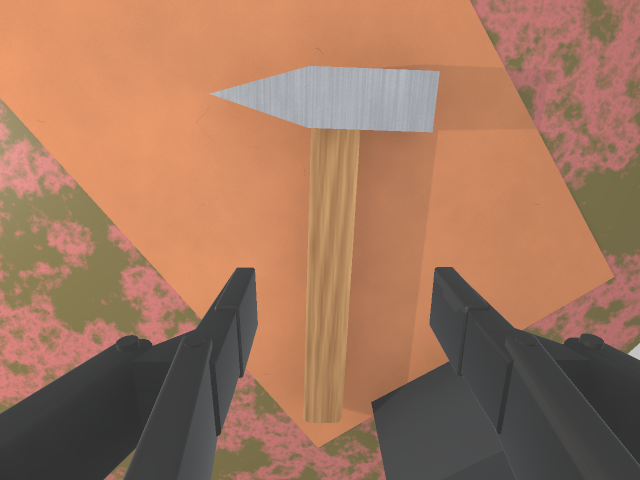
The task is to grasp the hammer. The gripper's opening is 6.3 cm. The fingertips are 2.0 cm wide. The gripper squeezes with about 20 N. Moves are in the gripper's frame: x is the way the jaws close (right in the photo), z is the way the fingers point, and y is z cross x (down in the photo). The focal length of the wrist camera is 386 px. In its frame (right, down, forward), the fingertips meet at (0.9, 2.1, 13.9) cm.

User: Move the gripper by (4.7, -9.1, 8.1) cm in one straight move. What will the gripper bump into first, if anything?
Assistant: The hammer

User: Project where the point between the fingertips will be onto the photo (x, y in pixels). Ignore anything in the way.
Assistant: (432, 56)

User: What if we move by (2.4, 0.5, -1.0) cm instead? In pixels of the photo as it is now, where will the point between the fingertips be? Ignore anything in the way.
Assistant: (415, 323)

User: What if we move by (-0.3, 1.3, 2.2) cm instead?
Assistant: (331, 301)
